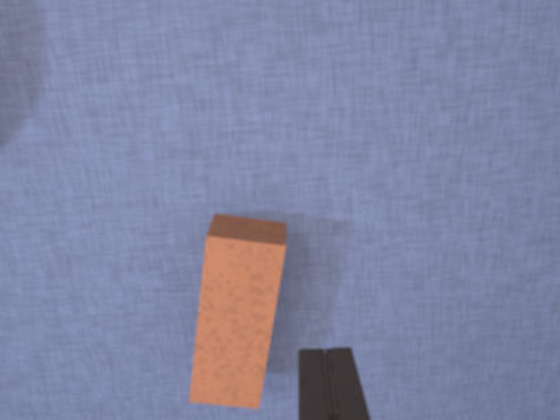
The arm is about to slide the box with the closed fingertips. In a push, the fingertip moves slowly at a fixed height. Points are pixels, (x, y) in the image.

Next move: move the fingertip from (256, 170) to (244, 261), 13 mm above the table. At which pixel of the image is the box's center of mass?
(237, 313)

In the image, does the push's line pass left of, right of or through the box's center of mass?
Through it

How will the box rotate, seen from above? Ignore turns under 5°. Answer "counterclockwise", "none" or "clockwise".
none
